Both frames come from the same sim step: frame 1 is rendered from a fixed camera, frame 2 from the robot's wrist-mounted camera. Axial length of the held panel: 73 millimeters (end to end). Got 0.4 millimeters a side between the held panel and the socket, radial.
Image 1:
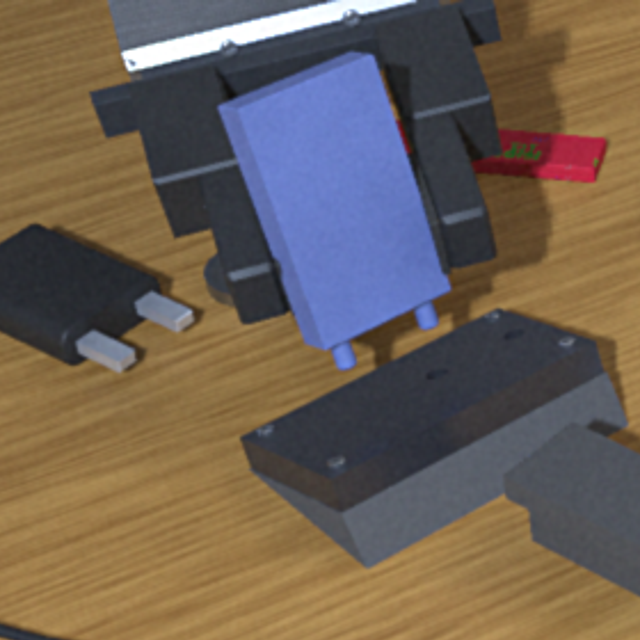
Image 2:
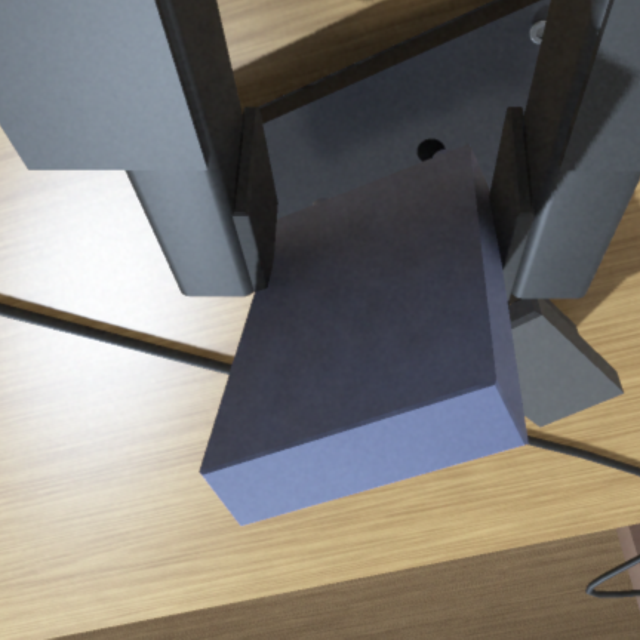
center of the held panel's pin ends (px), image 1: [389, 346]
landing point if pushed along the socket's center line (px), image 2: [385, 156]

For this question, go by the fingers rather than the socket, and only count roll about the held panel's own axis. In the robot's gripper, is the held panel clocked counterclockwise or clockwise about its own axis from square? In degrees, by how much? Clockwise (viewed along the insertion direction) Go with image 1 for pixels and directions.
25 degrees counterclockwise

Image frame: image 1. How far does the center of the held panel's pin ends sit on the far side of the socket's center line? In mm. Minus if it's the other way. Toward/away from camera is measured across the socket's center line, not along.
-7

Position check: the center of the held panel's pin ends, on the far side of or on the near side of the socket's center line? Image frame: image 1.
near side

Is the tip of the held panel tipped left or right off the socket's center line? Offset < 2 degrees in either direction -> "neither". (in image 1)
neither
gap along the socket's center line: 12 mm
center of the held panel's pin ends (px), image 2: [384, 184]
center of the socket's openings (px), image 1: [475, 354]
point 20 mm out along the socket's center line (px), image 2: [499, 175]
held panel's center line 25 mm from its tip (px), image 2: [377, 251]

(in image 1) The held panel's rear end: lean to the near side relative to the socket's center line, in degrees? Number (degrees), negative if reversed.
-3
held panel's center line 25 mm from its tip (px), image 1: [358, 259]
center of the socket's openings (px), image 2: [489, 127]
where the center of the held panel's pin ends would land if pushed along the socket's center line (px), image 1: [402, 385]
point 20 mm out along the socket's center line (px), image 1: [455, 287]

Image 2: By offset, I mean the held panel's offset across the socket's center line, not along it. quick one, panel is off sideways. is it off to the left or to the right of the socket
to the left

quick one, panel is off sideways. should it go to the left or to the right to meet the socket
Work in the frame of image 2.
to the right

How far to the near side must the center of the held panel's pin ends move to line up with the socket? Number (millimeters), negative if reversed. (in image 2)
5

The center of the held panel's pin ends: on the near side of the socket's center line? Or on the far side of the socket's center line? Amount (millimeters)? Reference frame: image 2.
5 mm to the far side
